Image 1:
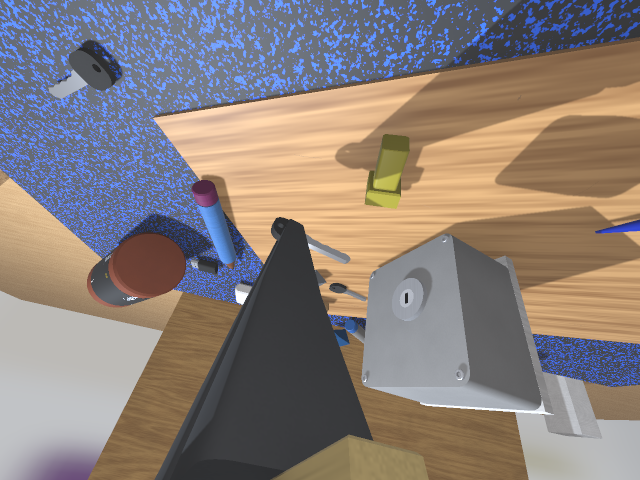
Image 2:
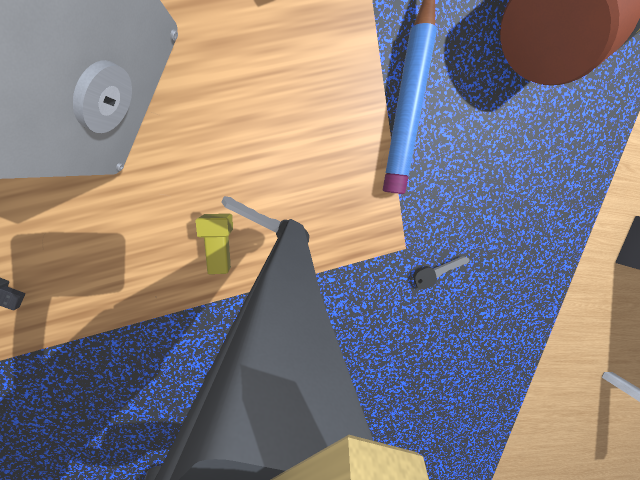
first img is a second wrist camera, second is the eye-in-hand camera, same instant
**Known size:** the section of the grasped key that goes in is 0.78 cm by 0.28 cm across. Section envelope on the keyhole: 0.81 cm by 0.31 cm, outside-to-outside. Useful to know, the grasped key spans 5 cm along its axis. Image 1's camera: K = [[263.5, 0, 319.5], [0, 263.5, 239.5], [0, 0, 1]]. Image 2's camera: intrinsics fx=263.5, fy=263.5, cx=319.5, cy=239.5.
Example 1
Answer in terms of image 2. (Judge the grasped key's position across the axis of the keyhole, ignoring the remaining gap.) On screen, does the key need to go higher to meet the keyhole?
Yes
